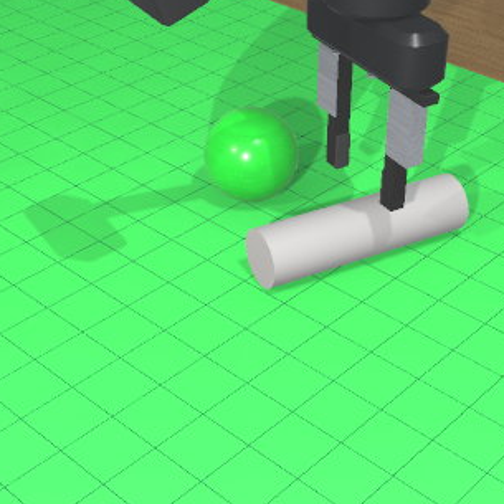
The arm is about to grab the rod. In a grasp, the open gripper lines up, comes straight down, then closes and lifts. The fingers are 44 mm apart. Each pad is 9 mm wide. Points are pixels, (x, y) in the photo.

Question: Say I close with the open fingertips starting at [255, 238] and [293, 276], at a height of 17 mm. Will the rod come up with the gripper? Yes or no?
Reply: Yes
